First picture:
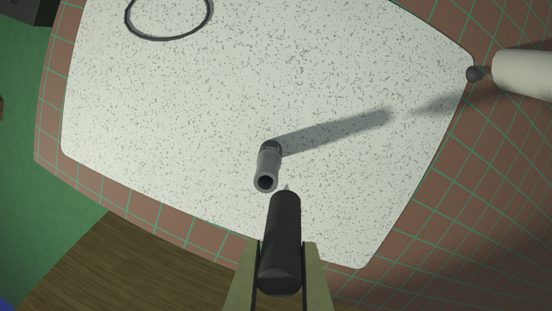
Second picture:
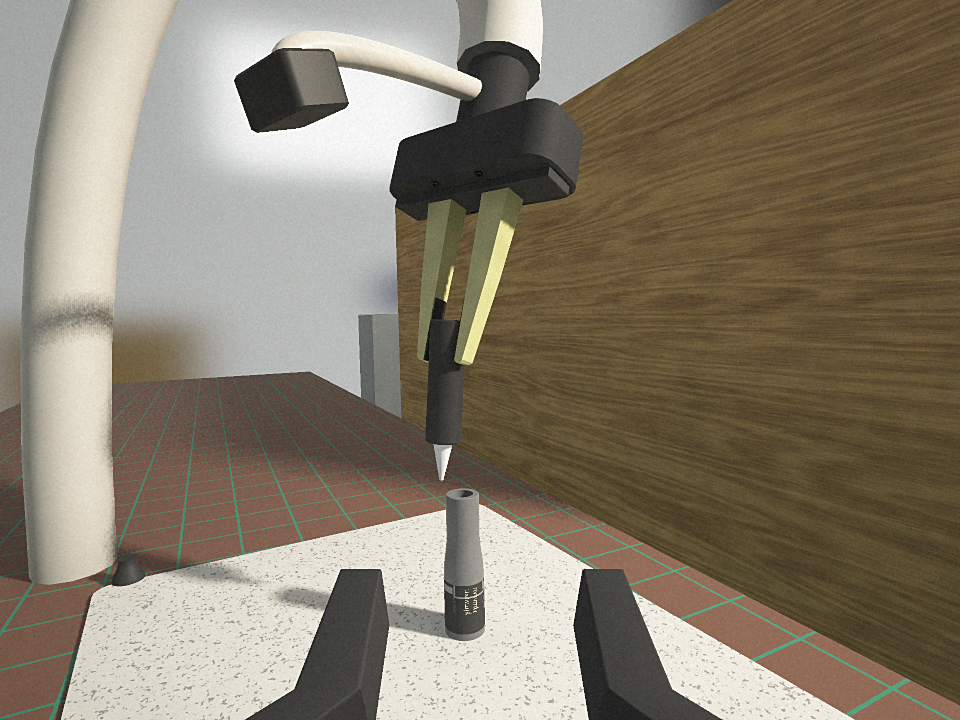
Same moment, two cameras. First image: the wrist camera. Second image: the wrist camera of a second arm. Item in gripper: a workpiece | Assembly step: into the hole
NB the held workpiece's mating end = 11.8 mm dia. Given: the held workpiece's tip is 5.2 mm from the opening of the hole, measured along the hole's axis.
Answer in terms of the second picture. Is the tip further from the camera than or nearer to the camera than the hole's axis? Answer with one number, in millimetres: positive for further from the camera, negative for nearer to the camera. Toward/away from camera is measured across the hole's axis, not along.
10.7
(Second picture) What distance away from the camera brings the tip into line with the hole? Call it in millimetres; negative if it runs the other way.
-10.7
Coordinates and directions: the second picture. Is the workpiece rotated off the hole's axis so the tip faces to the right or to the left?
left
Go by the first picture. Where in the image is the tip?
(286, 185)
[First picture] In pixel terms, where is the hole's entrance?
(265, 182)
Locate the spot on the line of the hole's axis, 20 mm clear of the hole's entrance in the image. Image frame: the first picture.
(263, 194)
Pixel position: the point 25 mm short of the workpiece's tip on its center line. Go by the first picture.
(285, 204)
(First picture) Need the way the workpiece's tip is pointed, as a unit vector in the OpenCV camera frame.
[0.07, -0.38, 0.92]
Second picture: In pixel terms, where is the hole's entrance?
(462, 493)
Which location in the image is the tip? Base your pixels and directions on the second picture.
(441, 479)
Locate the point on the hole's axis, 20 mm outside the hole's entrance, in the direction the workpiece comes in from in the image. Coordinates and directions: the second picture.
(461, 459)
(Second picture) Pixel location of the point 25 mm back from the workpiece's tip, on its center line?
(443, 438)
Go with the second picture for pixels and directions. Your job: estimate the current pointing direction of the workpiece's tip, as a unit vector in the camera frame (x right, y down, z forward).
[-0.05, 1.00, 0.05]
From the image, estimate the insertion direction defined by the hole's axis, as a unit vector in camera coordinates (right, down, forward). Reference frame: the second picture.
[0.02, 1.00, 0.08]
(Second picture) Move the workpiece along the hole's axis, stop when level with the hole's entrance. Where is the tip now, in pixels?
(441, 488)
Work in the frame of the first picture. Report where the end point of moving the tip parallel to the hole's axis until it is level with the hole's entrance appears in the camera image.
(286, 183)
